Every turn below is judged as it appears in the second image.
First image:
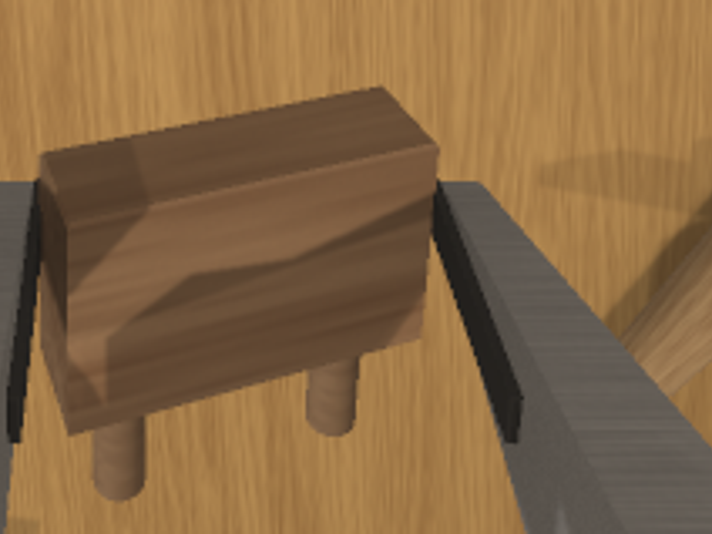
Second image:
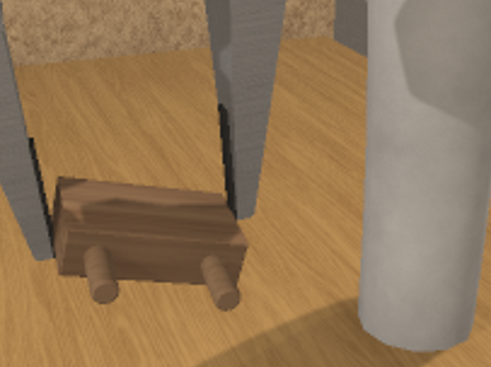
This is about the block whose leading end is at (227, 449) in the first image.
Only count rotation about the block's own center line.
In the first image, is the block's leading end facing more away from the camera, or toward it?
away
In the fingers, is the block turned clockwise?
yes
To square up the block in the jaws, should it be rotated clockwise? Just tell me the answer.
no
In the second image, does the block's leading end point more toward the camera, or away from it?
toward
